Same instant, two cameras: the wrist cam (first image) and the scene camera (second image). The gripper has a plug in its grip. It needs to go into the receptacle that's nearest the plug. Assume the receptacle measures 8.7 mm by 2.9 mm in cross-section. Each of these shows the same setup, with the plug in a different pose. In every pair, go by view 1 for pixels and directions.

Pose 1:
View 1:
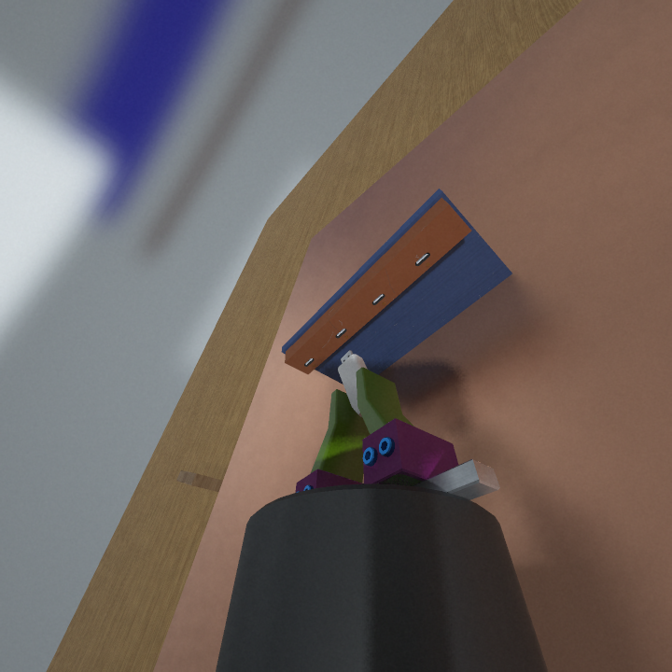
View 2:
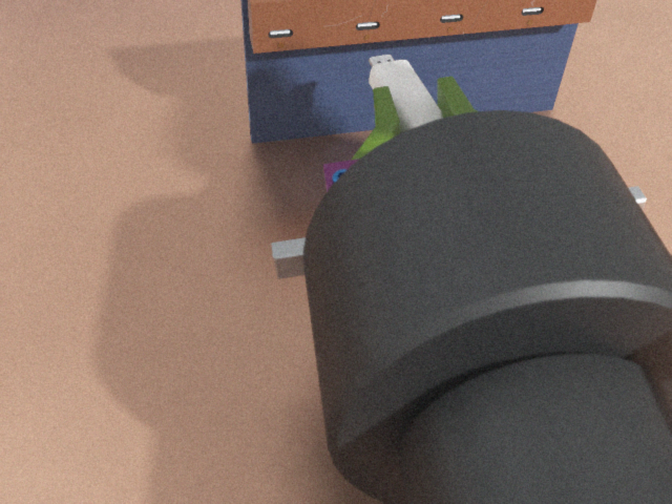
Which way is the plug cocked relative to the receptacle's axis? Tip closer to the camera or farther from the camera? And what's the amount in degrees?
Farther, 2 degrees

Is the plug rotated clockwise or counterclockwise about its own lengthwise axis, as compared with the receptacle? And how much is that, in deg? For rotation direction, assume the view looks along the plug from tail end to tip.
Clockwise, 3 degrees

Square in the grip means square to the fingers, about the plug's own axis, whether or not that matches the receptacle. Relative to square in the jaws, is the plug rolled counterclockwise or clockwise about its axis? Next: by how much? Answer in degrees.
Clockwise, 11 degrees

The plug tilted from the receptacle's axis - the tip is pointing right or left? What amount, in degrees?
Left, 11 degrees
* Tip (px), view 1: [346, 355]
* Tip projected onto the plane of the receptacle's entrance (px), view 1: [343, 335]

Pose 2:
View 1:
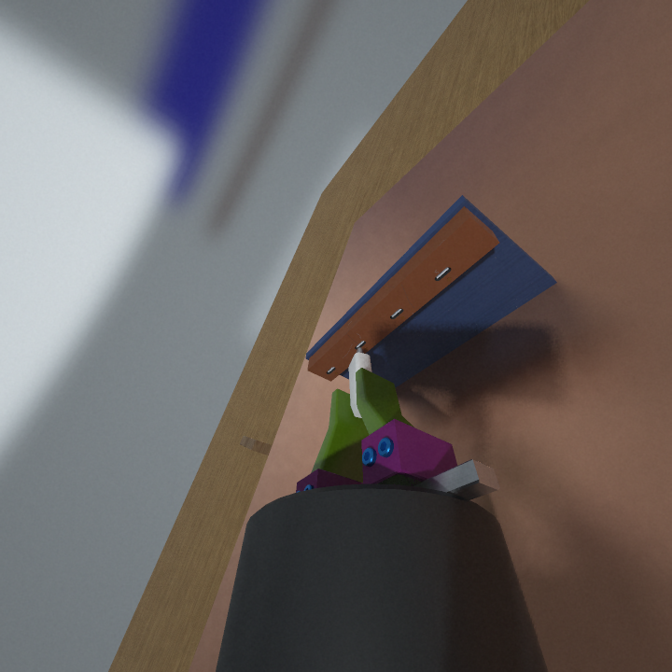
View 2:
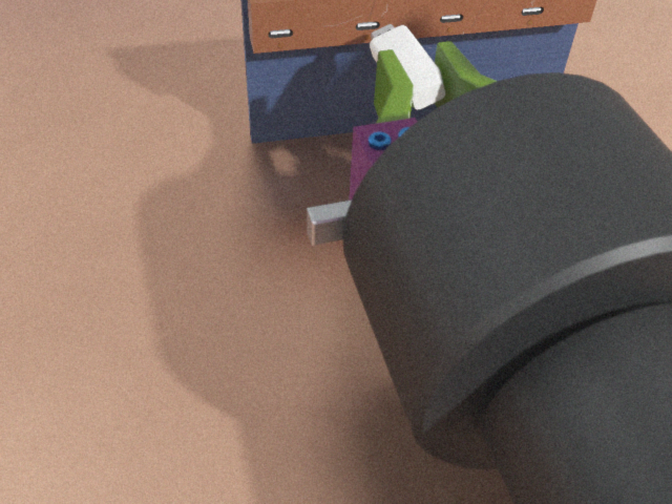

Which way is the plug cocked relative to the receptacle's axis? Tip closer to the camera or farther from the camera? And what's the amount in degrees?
Farther, 6 degrees

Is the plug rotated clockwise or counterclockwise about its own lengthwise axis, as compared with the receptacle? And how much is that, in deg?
Counterclockwise, 18 degrees

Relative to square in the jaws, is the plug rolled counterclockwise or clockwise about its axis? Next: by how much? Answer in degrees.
Counterclockwise, 18 degrees

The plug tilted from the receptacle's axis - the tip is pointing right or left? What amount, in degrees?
Left, 4 degrees
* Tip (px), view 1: [358, 352]
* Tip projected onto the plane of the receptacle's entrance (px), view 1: [358, 340]

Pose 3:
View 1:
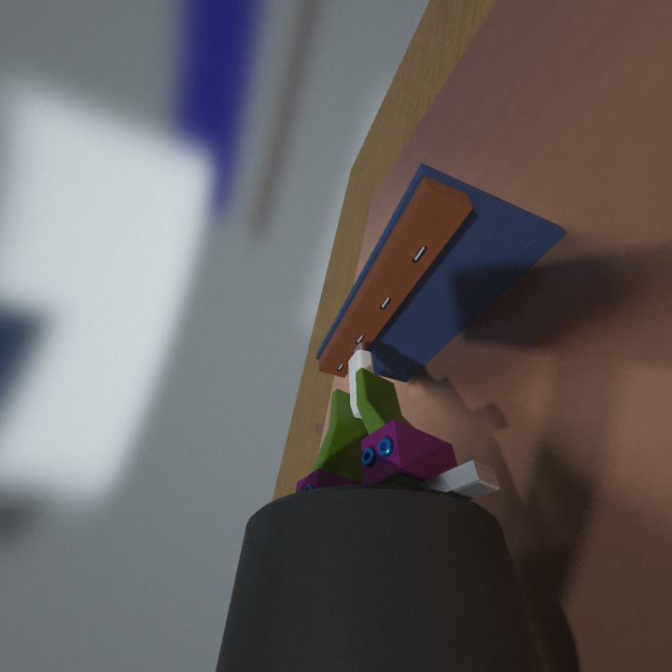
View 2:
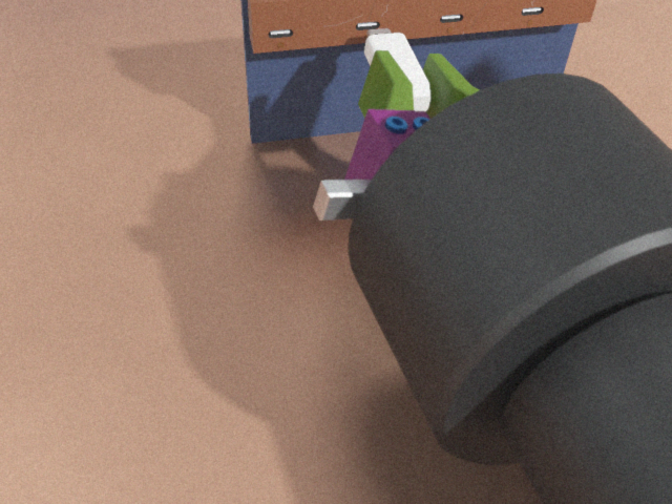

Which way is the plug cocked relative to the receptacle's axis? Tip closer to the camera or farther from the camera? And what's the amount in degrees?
Farther, 1 degree

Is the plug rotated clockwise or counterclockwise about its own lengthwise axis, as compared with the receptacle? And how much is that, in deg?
Clockwise, 3 degrees

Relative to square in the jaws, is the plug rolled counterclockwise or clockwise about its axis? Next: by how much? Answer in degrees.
Counterclockwise, 11 degrees

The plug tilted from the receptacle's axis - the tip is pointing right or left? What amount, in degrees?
Left, 4 degrees
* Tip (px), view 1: [358, 346]
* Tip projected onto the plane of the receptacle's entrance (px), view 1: [359, 337]
